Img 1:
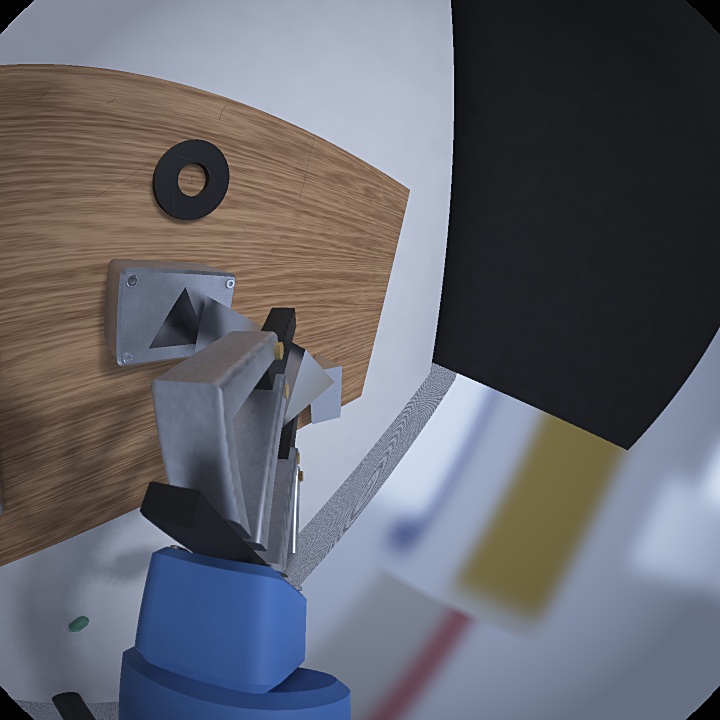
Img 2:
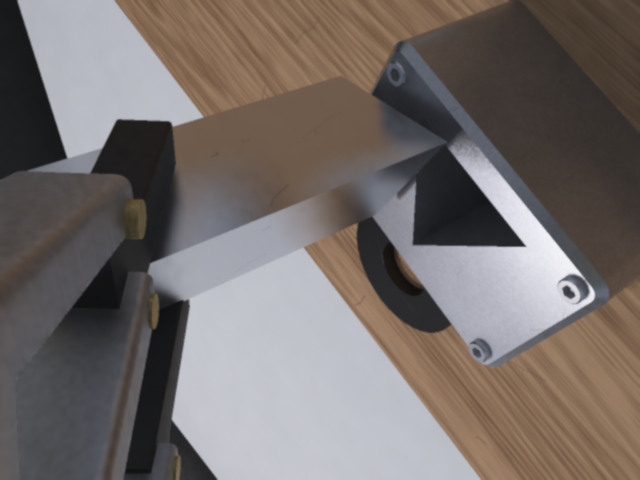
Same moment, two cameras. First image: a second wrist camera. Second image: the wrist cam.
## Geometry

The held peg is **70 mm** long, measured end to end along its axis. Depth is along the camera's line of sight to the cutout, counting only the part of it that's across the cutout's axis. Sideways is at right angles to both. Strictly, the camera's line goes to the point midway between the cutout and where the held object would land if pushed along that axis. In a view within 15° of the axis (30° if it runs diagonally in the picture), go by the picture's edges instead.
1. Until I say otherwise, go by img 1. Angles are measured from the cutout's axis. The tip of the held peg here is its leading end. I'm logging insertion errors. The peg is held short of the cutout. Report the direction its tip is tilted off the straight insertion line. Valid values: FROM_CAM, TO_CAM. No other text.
TO_CAM
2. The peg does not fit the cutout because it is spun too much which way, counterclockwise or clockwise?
counterclockwise
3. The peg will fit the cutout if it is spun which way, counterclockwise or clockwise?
clockwise
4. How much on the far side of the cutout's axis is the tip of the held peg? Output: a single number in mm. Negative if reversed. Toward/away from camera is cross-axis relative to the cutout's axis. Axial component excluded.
15.6
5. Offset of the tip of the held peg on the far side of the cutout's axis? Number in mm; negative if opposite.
15.6
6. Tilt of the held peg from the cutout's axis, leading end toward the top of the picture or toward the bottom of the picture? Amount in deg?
Up, 1 degree
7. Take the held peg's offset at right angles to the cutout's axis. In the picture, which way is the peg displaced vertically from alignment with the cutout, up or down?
Up
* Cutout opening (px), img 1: (180, 326)
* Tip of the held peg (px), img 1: (214, 327)
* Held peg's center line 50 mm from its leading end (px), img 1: (274, 366)
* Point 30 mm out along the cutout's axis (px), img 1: (207, 346)
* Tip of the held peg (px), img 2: (385, 145)
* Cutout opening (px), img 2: (449, 202)
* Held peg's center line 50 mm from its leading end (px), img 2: (182, 224)
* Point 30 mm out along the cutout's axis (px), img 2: (343, 261)
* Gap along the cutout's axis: 4.5 mm
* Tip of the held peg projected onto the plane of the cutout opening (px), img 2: (399, 138)
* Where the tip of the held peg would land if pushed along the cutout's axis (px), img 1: (210, 324)
